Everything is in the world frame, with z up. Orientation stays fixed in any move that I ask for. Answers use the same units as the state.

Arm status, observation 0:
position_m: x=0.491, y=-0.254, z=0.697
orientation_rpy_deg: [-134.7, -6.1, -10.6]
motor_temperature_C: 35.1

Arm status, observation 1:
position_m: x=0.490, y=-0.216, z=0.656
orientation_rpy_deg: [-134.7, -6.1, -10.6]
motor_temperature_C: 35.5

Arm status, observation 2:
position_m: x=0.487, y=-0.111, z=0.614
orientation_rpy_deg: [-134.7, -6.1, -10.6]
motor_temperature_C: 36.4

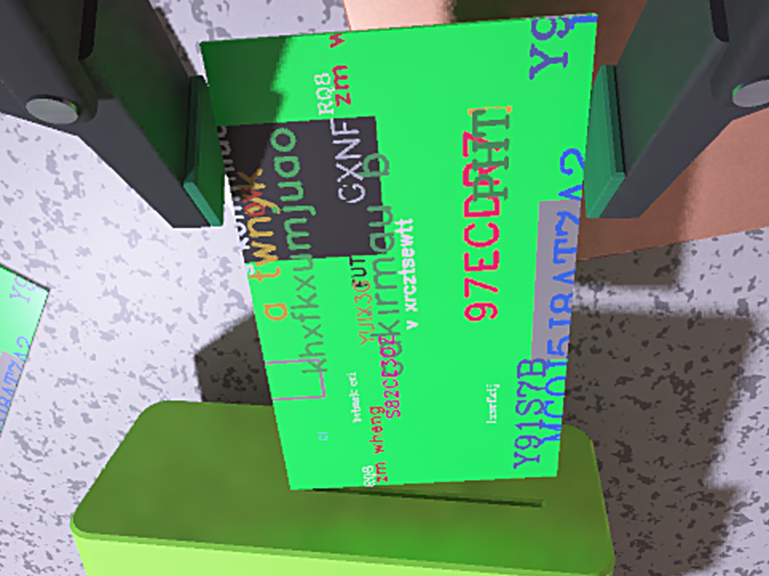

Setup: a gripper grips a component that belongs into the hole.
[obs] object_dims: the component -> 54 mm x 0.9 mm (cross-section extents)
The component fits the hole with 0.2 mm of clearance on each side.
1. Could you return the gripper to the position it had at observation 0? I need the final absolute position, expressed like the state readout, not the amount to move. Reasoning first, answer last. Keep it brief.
Now at x=0.487, y=-0.111, z=0.614
Move by x=0.004, y=-0.143, z=0.083
x: 0.487 + 0.004 = 0.491
y: -0.111 - 0.143 = -0.254
z: 0.614 + 0.083 = 0.697
=> x=0.491, y=-0.254, z=0.697

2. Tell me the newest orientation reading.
[-134.7, -6.1, -10.6]

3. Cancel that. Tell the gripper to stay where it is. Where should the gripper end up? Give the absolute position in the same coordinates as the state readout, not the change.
x=0.487, y=-0.111, z=0.614
